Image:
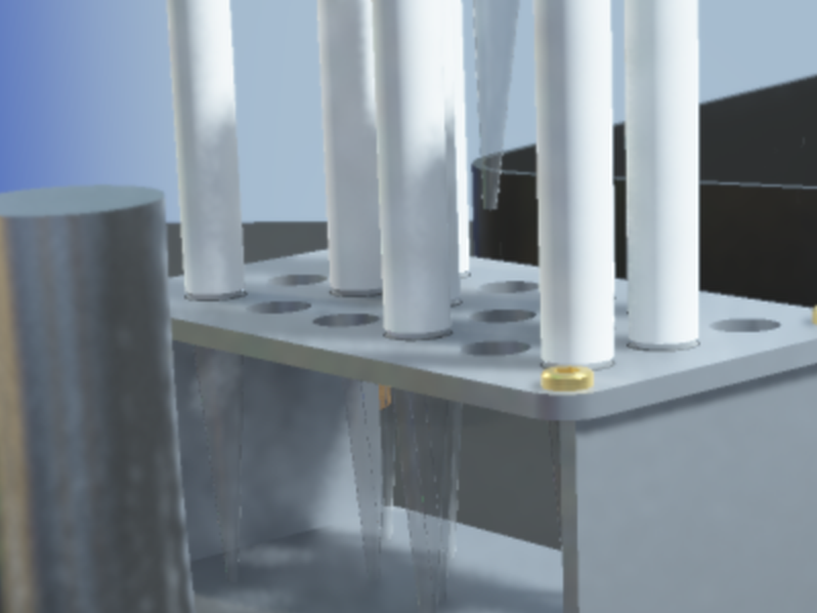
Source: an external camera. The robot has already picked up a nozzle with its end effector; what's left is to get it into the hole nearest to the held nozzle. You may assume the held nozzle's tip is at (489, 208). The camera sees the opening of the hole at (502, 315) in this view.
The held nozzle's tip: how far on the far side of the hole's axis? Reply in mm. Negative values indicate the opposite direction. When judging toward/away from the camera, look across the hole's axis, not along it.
-2.3
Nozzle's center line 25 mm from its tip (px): (495, 35)
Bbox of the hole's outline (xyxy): [468, 309, 536, 322]
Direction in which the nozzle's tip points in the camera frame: [-0.01, 0.94, 0.34]
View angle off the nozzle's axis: 79°

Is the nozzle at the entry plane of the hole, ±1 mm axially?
No
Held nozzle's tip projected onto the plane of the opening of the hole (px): (492, 319)
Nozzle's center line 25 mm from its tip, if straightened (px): (484, 34)
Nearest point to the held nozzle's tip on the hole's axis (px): (499, 205)
